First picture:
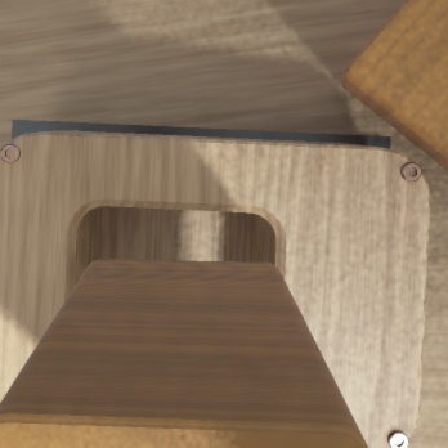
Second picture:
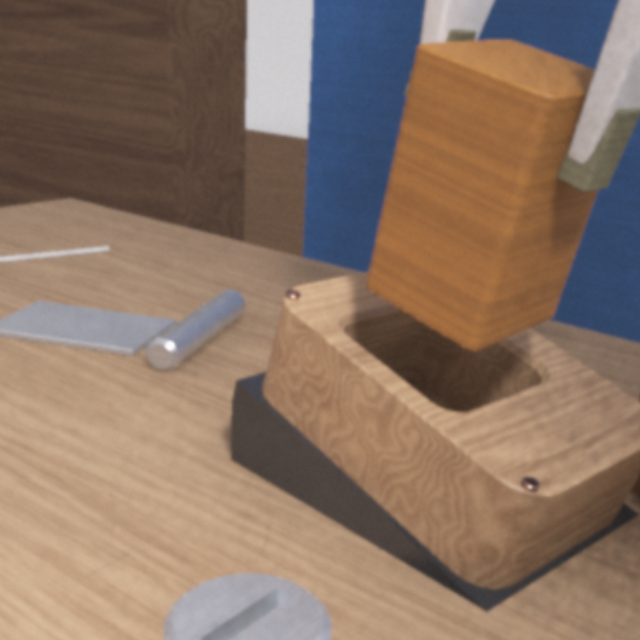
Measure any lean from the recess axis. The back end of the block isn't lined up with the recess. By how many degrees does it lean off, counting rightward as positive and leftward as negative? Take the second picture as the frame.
-4°
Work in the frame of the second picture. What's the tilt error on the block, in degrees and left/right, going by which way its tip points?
4° right
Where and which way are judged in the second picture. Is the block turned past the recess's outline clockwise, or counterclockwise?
counterclockwise
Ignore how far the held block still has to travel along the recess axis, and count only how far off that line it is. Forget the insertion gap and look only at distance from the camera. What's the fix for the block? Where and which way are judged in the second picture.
Move it away from the camera.
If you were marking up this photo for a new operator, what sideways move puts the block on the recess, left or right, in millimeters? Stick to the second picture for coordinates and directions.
Right, 0.8 mm
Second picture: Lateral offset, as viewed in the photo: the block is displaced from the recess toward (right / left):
Left
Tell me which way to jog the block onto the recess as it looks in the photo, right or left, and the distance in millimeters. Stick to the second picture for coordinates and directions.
Right, 0.8 millimeters
